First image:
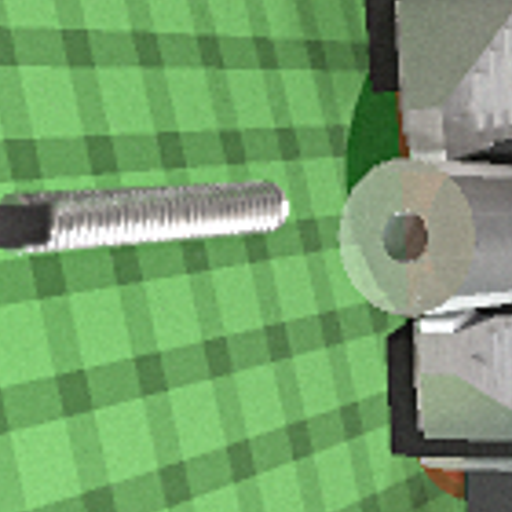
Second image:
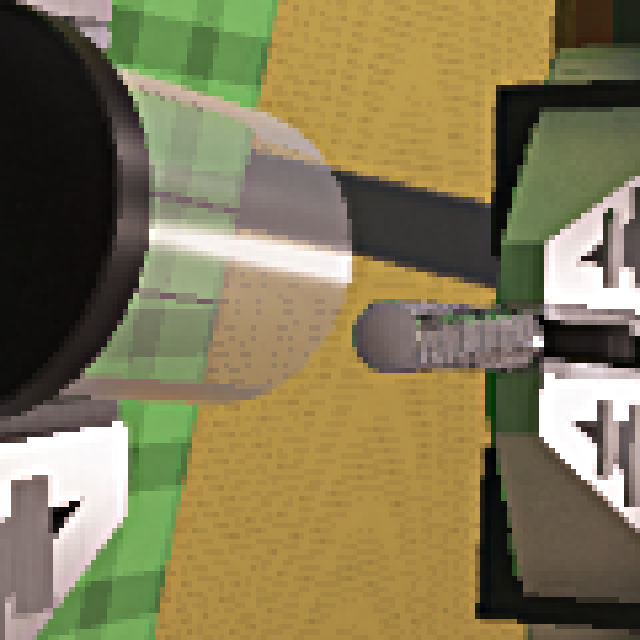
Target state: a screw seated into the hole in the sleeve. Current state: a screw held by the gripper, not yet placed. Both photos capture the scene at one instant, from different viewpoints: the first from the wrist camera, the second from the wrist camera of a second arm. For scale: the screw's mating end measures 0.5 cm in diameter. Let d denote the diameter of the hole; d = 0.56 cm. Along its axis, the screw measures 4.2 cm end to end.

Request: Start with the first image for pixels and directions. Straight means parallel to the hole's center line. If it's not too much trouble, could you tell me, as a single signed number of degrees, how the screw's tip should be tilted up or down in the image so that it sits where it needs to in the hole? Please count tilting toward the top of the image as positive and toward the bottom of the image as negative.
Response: -2.4°
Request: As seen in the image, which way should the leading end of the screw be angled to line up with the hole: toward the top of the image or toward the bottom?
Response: bottom
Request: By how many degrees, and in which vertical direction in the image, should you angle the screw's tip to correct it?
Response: 2.4° down
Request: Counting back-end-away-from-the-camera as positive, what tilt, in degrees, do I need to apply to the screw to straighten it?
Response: -5.3 degrees
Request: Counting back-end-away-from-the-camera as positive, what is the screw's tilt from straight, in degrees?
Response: 5.3 degrees
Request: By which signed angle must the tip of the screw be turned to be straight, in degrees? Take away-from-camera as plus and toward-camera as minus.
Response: +5.3°
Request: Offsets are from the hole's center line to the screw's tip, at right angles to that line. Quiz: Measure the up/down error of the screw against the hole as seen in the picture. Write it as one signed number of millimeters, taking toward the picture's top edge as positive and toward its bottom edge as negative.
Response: +3.2 mm
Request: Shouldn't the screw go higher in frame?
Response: No
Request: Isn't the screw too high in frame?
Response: Yes
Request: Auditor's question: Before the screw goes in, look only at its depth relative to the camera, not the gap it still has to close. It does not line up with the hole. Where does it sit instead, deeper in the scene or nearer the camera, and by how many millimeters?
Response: Deeper in the scene, 0.8 mm
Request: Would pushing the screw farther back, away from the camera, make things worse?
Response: Yes
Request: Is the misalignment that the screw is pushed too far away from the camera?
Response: Yes
